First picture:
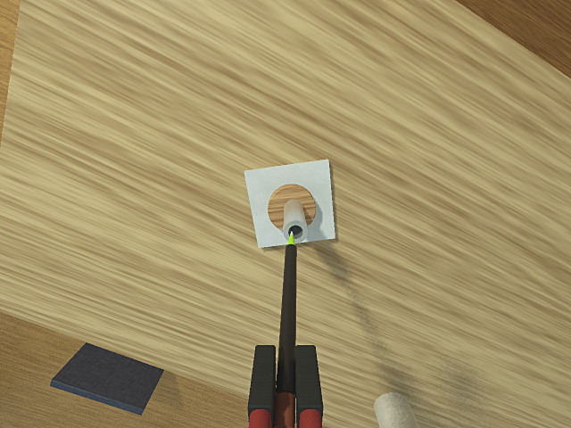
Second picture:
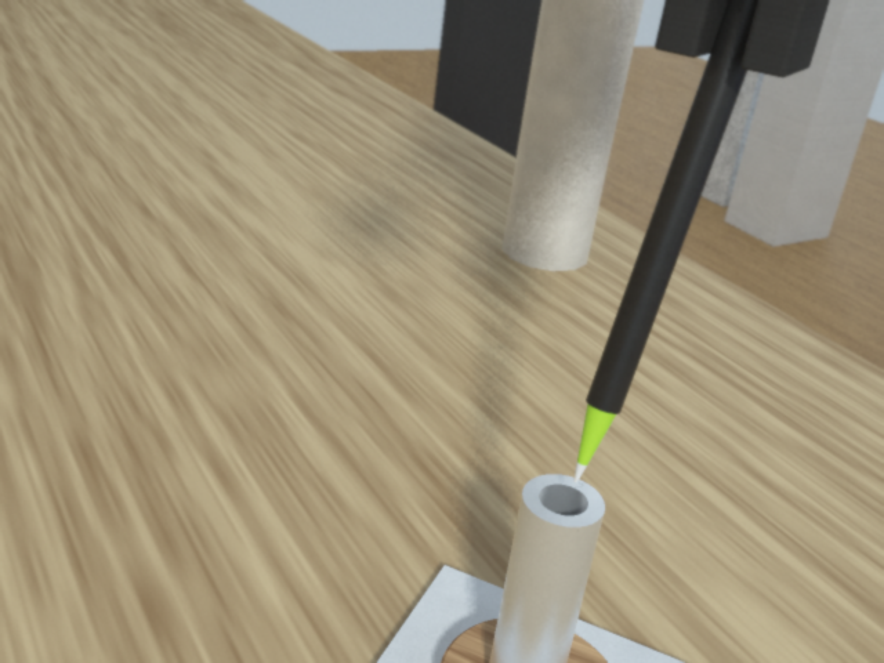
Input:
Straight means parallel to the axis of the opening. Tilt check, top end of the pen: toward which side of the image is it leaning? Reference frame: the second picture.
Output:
Right

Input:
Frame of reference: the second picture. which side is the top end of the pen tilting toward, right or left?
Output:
right

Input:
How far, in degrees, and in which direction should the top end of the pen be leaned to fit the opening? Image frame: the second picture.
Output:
7° to the left

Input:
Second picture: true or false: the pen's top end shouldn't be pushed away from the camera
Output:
true

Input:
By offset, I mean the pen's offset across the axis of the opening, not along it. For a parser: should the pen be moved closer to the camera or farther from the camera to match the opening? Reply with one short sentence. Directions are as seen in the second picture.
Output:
It should be moved farther from the camera.

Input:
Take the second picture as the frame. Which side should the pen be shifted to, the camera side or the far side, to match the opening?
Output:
The far side, 5.6 mm.

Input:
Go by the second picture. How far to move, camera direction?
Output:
5.6 mm away from the camera.

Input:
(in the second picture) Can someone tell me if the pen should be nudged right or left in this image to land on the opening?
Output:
It should be nudged left.

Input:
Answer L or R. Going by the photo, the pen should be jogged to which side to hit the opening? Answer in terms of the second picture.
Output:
L

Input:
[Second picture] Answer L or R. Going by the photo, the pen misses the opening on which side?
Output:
R
